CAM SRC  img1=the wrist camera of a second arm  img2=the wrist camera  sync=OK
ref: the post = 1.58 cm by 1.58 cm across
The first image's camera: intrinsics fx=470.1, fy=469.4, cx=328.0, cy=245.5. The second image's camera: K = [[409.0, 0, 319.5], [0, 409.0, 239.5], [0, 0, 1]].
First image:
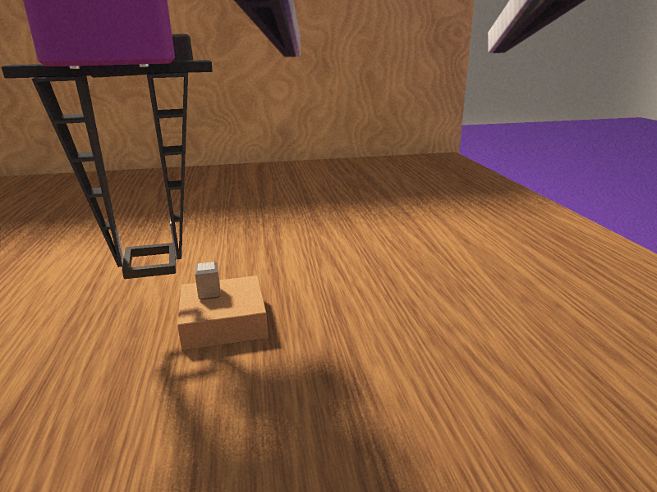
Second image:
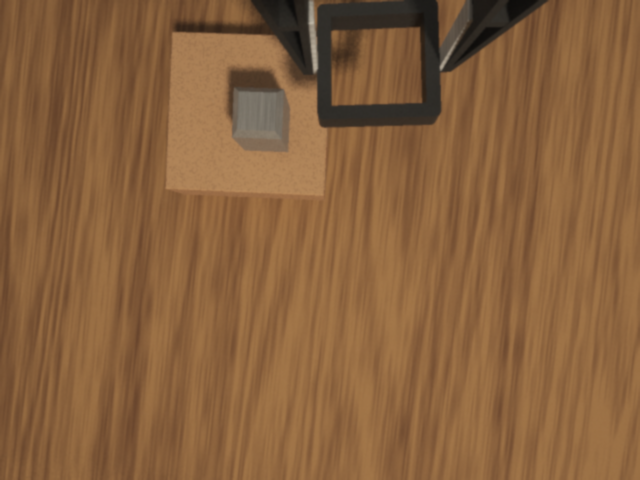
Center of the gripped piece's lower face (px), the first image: (150, 264)
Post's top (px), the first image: (206, 266)
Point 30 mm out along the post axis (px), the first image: (201, 227)
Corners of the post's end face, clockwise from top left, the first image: (197, 263), (214, 261), (214, 268), (197, 270)
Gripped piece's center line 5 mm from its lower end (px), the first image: (149, 257)
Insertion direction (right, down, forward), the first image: [0.01, 0.92, 0.40]
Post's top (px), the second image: (256, 111)
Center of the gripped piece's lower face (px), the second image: (376, 70)
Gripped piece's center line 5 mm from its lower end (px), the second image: (377, 61)
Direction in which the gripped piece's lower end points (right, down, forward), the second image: [0.06, 0.09, 0.99]
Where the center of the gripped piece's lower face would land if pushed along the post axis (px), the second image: (372, 84)
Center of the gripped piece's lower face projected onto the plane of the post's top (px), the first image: (153, 277)

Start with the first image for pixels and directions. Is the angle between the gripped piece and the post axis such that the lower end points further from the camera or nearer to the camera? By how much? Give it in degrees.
6° further

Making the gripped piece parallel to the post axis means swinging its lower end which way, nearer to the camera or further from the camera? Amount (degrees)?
6° nearer

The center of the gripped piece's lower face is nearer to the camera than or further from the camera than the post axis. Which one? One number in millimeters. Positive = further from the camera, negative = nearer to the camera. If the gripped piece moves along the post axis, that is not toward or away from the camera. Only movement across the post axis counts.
-6

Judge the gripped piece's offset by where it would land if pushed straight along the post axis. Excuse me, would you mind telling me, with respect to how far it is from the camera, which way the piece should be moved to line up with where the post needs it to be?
Farther from the camera

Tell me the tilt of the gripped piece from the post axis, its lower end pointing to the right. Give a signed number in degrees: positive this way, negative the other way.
-2

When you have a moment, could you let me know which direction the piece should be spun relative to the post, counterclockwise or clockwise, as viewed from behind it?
Clockwise

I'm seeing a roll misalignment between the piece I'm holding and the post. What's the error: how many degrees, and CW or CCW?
3° CCW
